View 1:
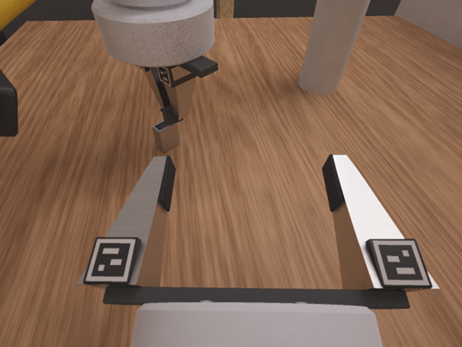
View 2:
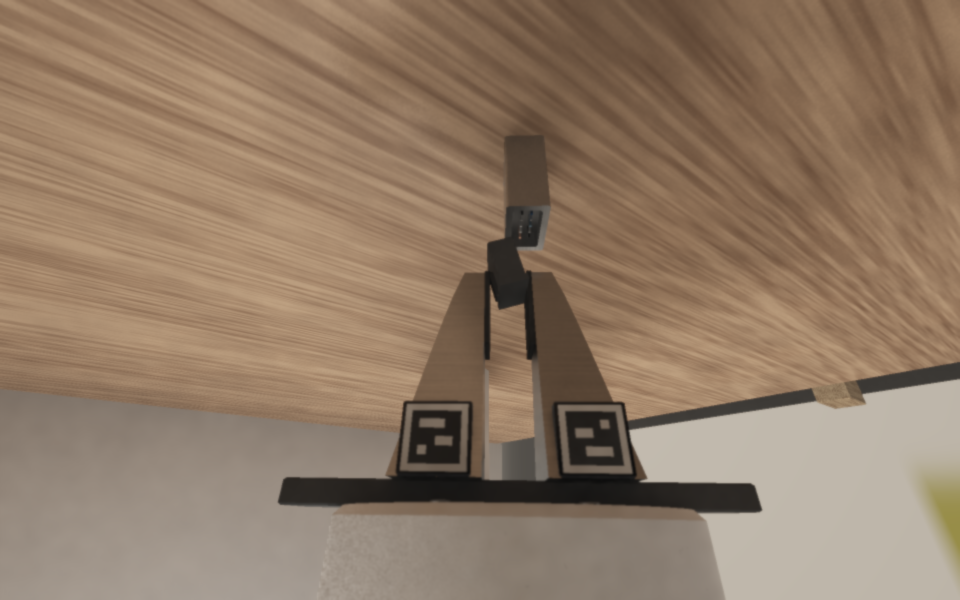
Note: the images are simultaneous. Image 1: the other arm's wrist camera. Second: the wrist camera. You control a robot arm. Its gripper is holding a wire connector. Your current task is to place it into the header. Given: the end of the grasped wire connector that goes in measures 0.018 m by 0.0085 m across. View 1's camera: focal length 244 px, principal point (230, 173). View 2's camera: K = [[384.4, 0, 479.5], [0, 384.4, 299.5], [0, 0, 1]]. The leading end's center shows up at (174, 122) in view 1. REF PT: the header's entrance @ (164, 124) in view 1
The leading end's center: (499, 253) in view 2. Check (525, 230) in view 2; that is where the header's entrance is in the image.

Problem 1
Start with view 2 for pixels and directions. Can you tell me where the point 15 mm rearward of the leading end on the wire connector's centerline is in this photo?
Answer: (512, 292)
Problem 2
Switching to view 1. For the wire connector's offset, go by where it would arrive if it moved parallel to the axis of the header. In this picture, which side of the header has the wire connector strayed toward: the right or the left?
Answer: It has strayed toward the right.
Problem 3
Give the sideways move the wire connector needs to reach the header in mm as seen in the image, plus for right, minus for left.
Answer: -11 mm
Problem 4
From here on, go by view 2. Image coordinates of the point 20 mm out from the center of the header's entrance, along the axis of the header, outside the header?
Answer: (528, 283)
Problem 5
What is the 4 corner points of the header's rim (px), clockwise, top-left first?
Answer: (512, 210), (543, 210), (537, 247), (510, 247)
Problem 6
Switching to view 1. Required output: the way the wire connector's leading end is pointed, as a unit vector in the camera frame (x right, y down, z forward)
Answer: [0.10, 0.82, 0.56]
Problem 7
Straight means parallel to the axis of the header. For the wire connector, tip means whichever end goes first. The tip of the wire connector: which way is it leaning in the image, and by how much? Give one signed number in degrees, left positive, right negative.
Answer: -4°
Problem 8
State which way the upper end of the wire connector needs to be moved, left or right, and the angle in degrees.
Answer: Right, 4 degrees
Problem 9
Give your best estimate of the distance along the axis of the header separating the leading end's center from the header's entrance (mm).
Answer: 4 mm
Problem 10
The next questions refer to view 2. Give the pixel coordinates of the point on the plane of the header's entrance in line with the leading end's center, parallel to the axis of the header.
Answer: (499, 243)
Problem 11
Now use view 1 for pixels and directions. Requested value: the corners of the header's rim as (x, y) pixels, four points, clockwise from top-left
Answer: (154, 126), (168, 118), (174, 122), (159, 130)
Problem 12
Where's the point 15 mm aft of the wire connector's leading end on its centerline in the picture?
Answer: (170, 107)
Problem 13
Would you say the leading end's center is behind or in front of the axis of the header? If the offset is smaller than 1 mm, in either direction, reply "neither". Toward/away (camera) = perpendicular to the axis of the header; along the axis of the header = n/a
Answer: In front
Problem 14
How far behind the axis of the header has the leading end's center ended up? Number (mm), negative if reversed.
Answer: -4
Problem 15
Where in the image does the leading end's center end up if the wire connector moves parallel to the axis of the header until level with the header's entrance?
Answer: (174, 125)
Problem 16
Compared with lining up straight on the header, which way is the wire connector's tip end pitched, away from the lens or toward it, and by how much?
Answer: Toward the lens, 16°
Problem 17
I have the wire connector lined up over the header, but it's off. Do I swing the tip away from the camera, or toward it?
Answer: Away from the camera.
